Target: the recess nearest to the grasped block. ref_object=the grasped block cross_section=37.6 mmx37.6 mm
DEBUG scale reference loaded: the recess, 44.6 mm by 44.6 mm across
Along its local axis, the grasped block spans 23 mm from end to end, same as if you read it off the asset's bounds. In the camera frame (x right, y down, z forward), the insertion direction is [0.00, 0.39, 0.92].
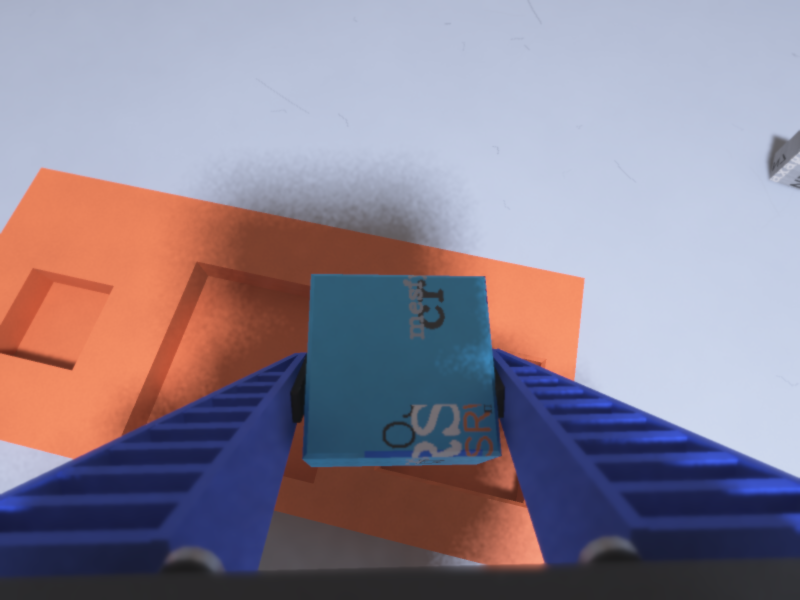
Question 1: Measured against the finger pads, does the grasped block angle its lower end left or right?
Left
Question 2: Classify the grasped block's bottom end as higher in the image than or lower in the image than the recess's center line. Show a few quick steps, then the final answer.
Lower end at [393, 384], recess at [463, 412]
Gap along the axis ≈ 41.4 mm
Pushed straight in, it lands at [395, 415]
Its miss has a component of 2.8 px toward the bottom of the picture
Scale that way ≈ 3.18 px/mm
Offset = 2.8 / 3.18 = 0.9 mm
Final answer: Lower
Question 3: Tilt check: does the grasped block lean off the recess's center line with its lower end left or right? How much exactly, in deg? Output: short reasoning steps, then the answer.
Lower end at [393, 384]
20 mm back along its center line: [400, 363]
If it were straight, that would be at [392, 361]
The difference has a component of 7.7 px right
At about 4.86 px/mm, that's 7.7 / 4.86 = 1.6 mm
Its rear end leans asin(1.6 / 20) = 5° that way, so its lower end points left
Final answer: Left, 5 deg
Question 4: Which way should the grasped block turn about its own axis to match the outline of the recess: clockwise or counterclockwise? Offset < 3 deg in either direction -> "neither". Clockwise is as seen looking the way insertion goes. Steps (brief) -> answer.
Across its lower end, its midline runs from [319, 384] to [466, 384]
Matched to the recess, that would run from [322, 366] to [465, 402]
So it's rolled about 14° counterclockwise
Final answer: Clockwise
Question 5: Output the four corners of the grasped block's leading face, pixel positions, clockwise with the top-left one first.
[321, 314], [461, 315], [472, 460], [316, 463]
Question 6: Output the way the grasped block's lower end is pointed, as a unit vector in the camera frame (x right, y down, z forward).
[-0.08, 0.37, 0.93]
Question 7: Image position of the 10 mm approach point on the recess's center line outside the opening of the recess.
[467, 406]
